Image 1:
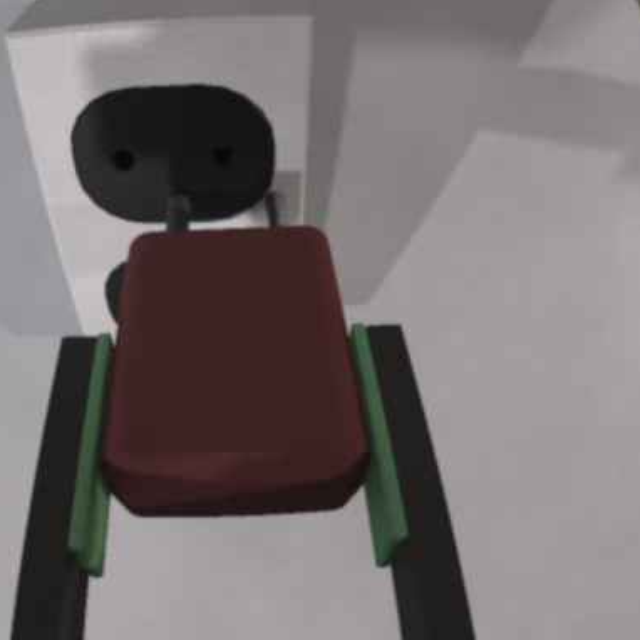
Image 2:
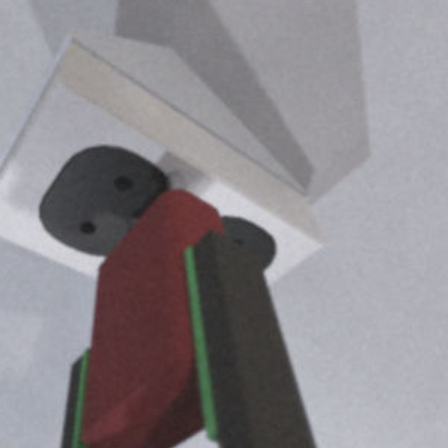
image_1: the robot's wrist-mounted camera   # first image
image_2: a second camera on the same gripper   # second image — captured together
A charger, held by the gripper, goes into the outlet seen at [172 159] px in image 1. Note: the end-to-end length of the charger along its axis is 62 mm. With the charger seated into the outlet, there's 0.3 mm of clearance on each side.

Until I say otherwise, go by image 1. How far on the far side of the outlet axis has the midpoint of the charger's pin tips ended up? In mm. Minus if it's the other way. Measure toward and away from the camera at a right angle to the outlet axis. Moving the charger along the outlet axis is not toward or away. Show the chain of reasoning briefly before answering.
Image 1: tip at (227, 199), outlet at (172, 159)
Image 2: tip at (154, 200), outlet at (104, 207)
Let g be the gap along the axis, d the offset away from image 1's camera, and s the offset to the right in image 1
s ≈ 11.2 mm
In image 1 it looks 6.2 mm out along the axis: 0.55 g + 0.83 d - 0.07 s = 6.2
In image 2 it looks 12.9 mm across the axis (right is positive): 0.84 d + 0.54 s = 12.9
Solving: g = 0.4 mm, d = 8.2 mm
Answer: 8.2
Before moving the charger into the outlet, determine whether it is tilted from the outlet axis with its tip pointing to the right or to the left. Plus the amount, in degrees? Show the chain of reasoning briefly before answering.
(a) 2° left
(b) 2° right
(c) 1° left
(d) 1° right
Tip at (227, 199)
50 mm back along its center line: (234, 421)
If it were straight, that would be at (223, 421)
The difference has a component of 10.8 px to the right
At about 7.28 px/mm, that's 10.8 / 7.28 = 1.5 mm
Its tail end leans asin(1.5 / 50) = 2° that way, so its tip points to the left
Answer: a
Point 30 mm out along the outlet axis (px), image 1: (155, 269)
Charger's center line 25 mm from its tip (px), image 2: (156, 266)
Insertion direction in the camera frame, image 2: [-0.01, -0.67, 0.74]
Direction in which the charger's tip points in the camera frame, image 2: [-0.02, -0.65, 0.76]
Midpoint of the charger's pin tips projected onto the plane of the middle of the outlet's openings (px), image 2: (154, 199)
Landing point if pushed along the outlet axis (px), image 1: (227, 198)
